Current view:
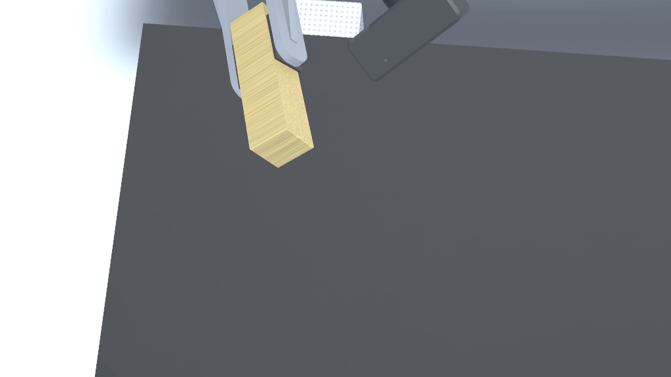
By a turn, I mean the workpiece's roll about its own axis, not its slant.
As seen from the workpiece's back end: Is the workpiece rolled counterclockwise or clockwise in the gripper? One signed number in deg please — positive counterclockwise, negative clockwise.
9.4
